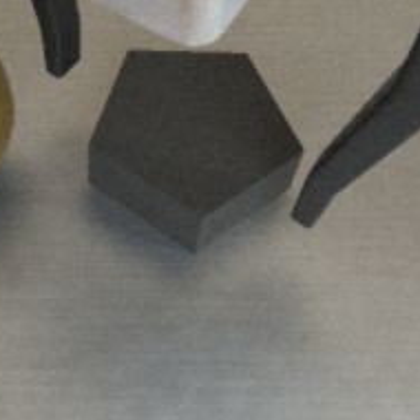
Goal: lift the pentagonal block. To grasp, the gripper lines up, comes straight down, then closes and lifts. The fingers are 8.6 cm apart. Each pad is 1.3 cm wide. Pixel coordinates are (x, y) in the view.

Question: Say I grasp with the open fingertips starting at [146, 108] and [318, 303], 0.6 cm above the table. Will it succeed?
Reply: No
